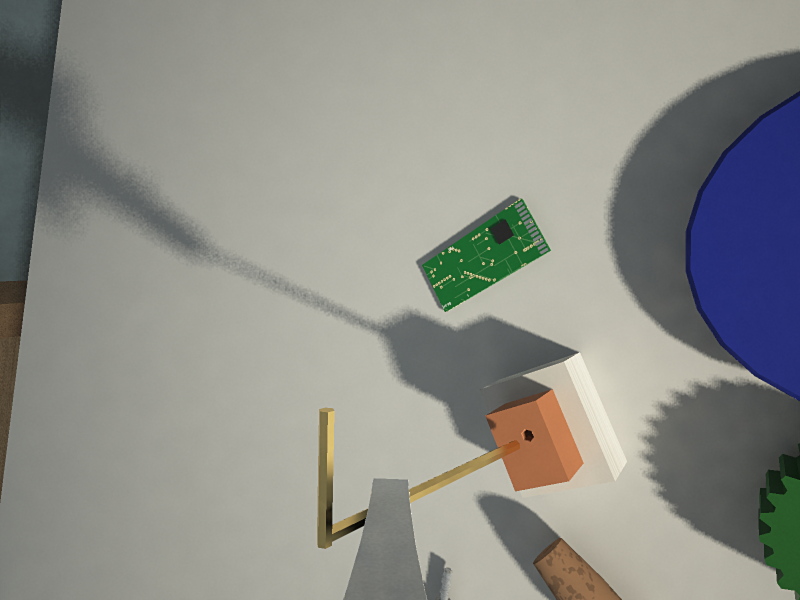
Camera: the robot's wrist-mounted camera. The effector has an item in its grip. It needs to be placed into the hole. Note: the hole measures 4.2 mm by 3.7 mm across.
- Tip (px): (516, 444)
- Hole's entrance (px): (527, 435)
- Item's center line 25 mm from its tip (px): (474, 465)
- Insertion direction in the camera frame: [0.57, -0.08, 0.82]
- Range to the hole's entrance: 18.9 cm
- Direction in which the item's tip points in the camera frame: [0.68, -0.04, 0.73]
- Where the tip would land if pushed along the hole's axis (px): (521, 440)
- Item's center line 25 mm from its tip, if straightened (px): (484, 470)
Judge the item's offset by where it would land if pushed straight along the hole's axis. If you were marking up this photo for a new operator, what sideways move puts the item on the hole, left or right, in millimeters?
Right, 2.0 mm
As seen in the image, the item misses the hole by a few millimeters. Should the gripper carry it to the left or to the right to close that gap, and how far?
To the right, 2.0 mm
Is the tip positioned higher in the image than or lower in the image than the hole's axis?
Lower
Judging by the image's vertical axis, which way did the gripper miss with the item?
Down
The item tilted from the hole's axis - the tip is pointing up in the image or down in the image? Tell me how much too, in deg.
Down, 2°
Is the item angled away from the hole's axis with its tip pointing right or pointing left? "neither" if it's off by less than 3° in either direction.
Right
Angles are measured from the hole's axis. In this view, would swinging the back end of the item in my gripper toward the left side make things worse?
Yes
